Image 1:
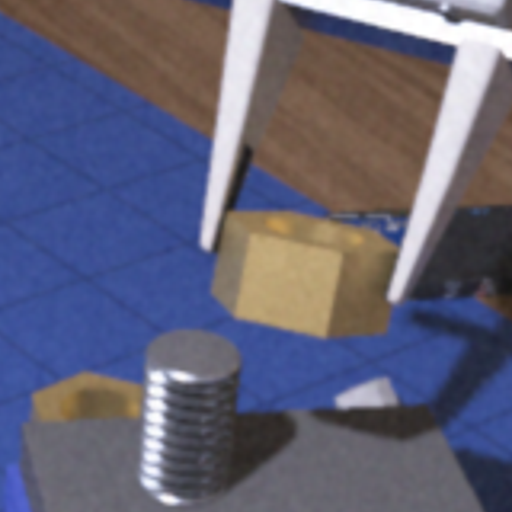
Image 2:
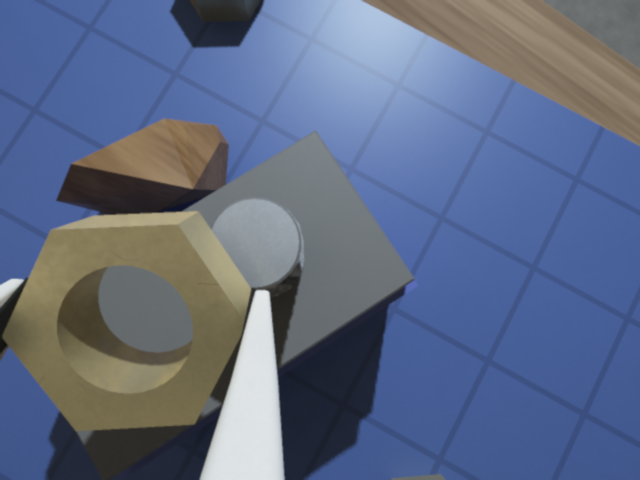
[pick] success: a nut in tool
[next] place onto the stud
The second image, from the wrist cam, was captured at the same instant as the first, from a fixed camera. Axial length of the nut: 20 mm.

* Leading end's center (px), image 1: (297, 314)
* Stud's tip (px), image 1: (194, 352)
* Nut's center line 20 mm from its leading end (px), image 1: (313, 232)
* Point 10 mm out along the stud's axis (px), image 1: (198, 317)
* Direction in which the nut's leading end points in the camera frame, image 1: [-0.16, 0.91, 0.37]
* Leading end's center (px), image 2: (154, 299)
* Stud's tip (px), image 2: (254, 242)
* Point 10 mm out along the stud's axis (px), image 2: (249, 236)
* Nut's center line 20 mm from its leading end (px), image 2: (126, 330)
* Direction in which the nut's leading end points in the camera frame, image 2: [-0.04, -0.17, 0.98]
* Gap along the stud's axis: 9.3 mm
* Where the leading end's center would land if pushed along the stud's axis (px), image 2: (166, 301)
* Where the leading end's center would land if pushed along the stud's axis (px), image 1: (293, 347)
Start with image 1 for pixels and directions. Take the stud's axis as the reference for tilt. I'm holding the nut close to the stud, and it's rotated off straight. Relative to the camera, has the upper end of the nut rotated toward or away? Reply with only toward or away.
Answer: away
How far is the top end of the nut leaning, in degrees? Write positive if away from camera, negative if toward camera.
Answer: +18°
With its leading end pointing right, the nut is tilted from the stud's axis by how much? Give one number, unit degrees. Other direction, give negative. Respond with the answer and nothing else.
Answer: -4
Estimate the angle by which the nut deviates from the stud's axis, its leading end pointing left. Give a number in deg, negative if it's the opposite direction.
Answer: 4
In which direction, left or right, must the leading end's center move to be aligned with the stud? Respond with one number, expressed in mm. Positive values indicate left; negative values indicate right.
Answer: 23.7
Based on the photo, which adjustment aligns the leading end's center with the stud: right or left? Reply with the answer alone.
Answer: Left
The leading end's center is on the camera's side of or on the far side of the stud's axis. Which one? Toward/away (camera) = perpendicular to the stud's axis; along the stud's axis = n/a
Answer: Far side
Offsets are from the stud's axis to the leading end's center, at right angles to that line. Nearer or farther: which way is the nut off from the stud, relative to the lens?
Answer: Farther
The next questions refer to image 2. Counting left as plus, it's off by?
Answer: 20.7 mm
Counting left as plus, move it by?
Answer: -20.7 mm
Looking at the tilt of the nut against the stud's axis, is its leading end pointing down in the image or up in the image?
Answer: Up
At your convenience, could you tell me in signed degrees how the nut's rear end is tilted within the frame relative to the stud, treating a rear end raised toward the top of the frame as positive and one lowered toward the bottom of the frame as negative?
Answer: -18°
